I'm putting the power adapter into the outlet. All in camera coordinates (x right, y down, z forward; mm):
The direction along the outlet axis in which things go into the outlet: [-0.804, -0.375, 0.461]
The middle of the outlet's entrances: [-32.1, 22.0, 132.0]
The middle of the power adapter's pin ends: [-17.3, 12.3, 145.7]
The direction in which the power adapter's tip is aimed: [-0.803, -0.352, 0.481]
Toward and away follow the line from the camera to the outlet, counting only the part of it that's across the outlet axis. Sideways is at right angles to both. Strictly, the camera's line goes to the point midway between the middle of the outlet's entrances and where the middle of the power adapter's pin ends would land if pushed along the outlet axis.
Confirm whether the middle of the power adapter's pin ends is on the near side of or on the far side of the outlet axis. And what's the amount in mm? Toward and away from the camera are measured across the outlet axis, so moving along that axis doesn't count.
Far side, 12.8 mm
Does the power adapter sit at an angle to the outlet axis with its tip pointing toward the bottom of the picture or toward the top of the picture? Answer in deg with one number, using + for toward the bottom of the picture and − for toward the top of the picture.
+1
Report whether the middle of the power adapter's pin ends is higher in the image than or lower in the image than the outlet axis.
Higher
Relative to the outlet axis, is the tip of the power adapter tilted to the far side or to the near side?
Far side
